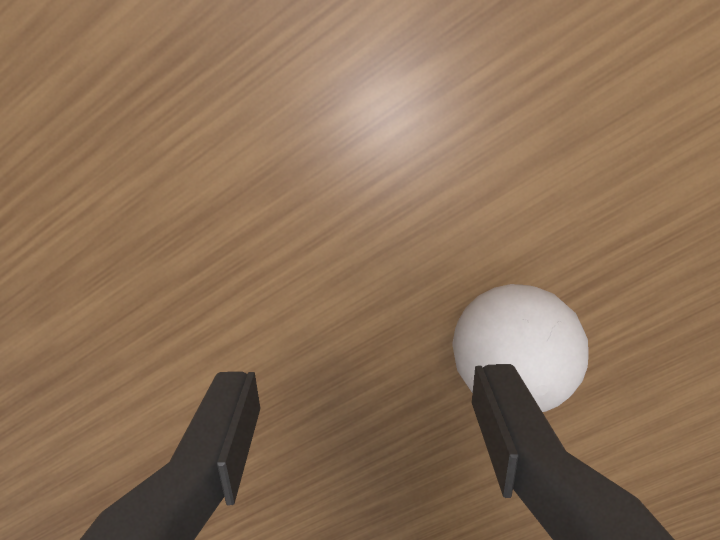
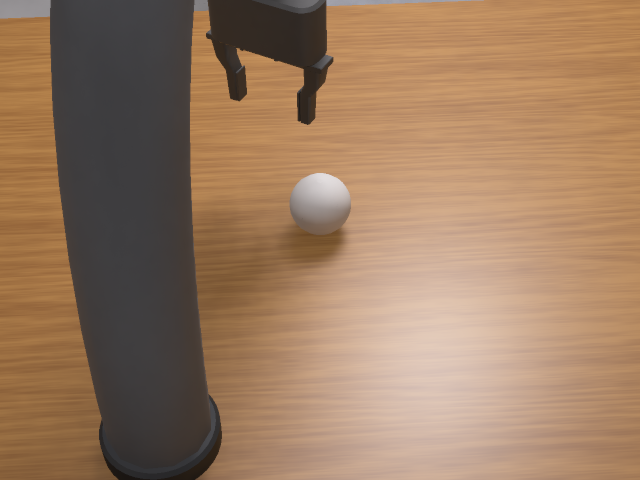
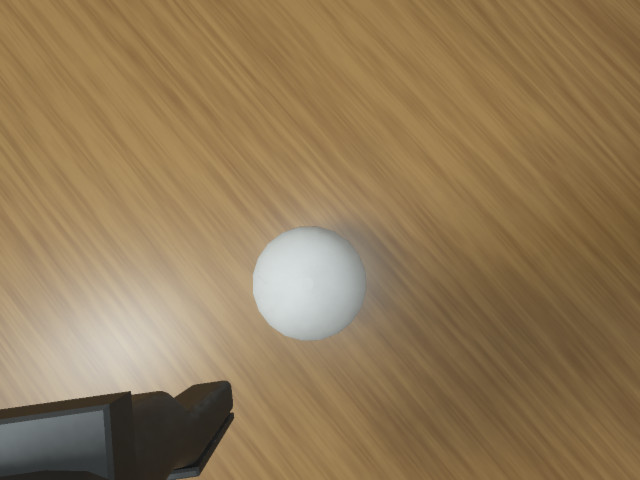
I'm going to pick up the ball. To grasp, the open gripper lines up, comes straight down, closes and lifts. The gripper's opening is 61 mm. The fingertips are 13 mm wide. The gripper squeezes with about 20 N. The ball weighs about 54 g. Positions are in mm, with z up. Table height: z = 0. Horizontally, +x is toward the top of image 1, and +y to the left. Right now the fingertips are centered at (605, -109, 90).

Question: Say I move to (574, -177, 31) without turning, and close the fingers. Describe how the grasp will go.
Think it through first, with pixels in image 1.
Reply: Open fingertips: (449, 354) and (590, 350)
Their height above the table: 31 mm
Way in: clear.
The fingers overlap it by 25 mm from their tips.
Width at the pads: 54 mm
Once gripped, the pads press on it about 10° from head-on.
Weight: about 54 g
Center of mass: (517, 347), 1 mm horizontally from the middle of where it's gripped
The pads can hold that.
Answer: It's held firmly, and lifts cleanly.
